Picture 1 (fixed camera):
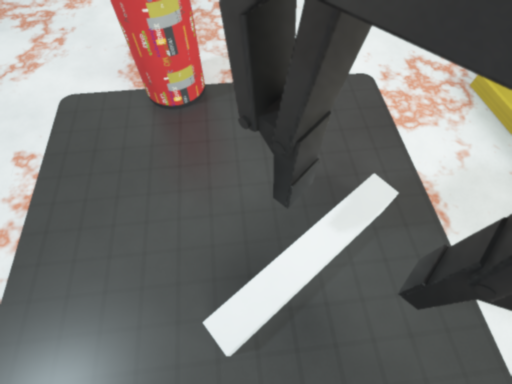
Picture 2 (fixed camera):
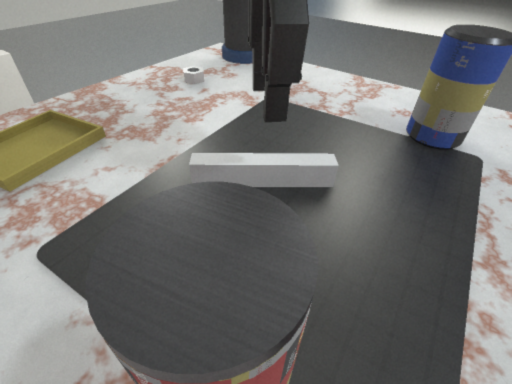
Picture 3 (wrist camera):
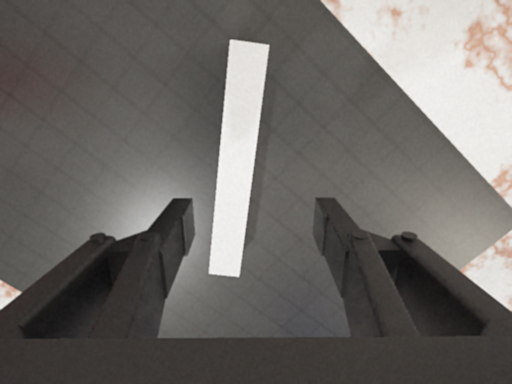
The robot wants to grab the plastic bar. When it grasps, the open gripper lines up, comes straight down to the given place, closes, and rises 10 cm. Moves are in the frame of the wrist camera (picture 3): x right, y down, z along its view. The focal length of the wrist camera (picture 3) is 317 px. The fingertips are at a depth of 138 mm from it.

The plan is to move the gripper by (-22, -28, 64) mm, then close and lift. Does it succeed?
Yes

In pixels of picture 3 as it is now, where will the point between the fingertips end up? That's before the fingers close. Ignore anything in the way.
(219, 164)
